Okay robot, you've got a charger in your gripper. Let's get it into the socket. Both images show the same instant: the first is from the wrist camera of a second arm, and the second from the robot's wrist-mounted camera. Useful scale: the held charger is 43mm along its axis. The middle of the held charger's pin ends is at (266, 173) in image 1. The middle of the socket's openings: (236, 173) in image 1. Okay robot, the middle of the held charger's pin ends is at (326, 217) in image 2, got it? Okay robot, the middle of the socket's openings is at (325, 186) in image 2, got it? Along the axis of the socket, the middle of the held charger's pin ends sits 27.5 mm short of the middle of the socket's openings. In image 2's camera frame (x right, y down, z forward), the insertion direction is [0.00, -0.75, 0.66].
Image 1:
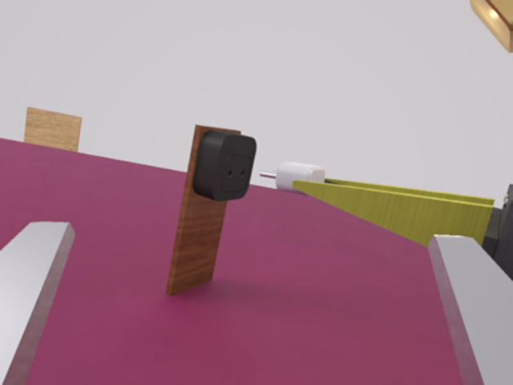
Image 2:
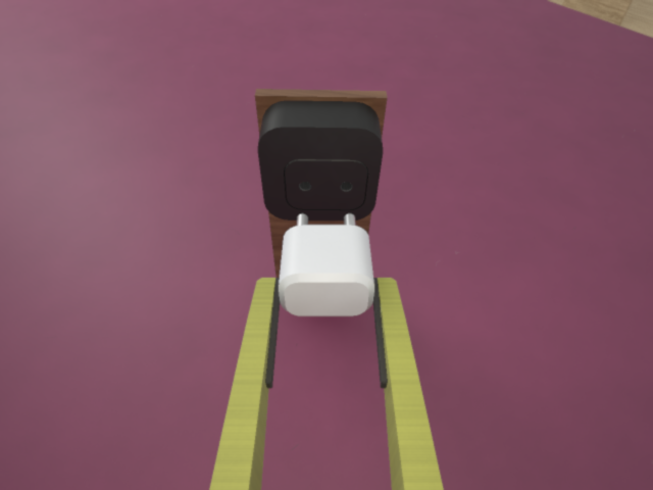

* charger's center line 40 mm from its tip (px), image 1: (313, 180)
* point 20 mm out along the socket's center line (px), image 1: (257, 179)
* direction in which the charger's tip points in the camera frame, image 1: [-0.86, -0.17, 0.49]
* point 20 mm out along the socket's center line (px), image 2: (325, 217)
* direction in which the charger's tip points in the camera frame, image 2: [0.00, -0.68, 0.73]
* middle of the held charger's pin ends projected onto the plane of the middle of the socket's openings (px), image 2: (326, 173)
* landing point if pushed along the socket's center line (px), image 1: (238, 164)

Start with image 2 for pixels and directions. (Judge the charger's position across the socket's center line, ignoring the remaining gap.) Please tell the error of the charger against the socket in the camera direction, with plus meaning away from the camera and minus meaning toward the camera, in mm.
-7.4 mm

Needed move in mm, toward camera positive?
-7.4 mm

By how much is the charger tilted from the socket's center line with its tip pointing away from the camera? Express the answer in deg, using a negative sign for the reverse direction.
+6

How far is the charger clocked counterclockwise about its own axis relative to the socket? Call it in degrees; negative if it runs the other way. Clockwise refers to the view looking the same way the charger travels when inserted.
+1
